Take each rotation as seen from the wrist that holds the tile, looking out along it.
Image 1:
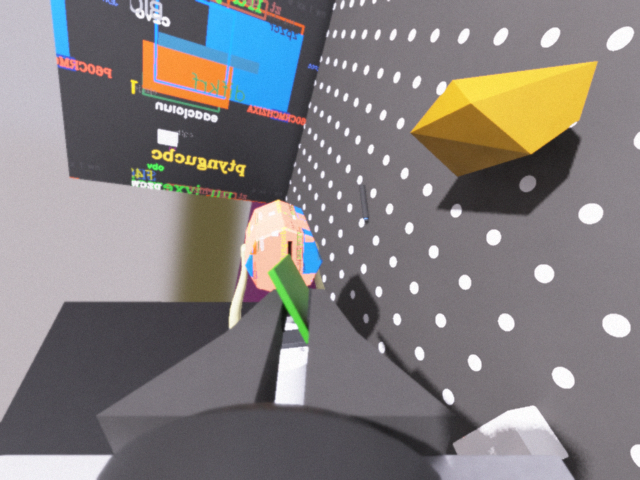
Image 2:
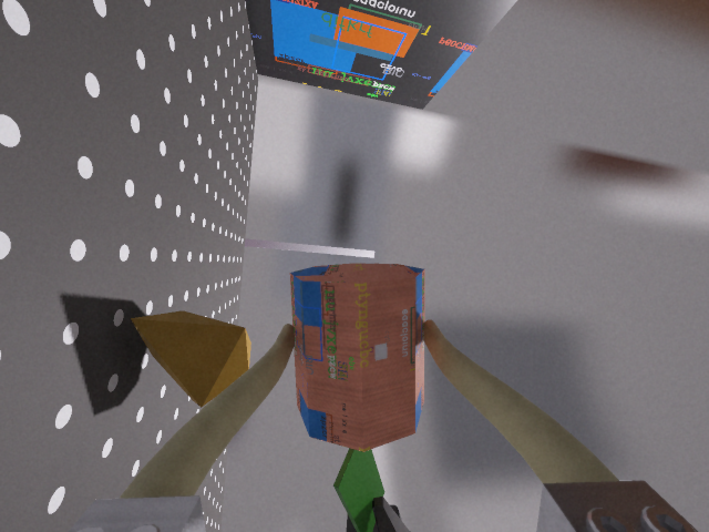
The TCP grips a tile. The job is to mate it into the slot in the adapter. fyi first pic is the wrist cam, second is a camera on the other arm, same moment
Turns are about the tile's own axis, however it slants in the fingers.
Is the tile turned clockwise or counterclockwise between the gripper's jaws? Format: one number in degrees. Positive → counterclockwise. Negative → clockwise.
29

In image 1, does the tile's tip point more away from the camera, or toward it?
away

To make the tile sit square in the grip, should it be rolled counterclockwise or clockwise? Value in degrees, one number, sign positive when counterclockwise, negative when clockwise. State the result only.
-29
